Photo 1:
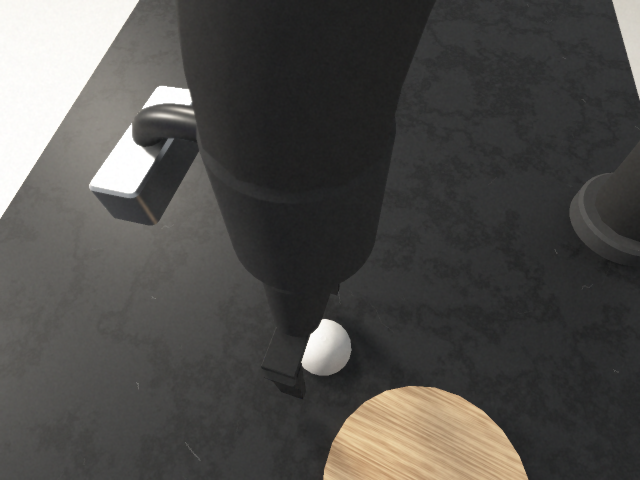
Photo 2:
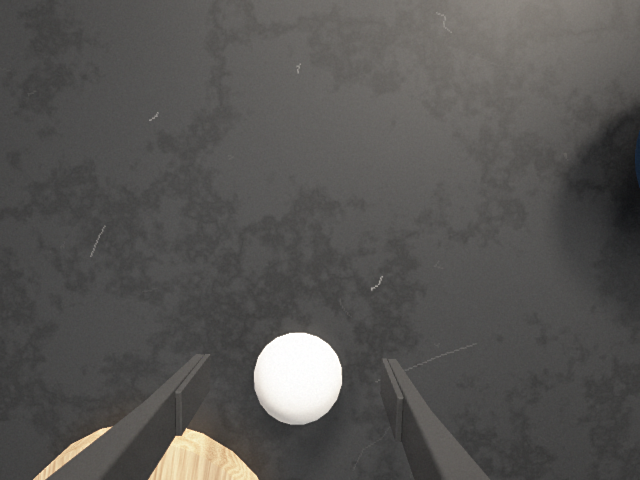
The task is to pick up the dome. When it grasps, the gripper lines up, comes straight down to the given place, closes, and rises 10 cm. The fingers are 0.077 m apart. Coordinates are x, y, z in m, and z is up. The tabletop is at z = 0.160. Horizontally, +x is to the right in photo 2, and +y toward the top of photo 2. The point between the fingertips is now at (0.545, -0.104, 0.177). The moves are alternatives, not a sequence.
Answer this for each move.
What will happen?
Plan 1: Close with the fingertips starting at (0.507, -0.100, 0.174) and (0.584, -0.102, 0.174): It slips out of the fingers as they lift.
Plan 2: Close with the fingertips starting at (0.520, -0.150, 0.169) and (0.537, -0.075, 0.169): A finger hits the paddle on the way in.
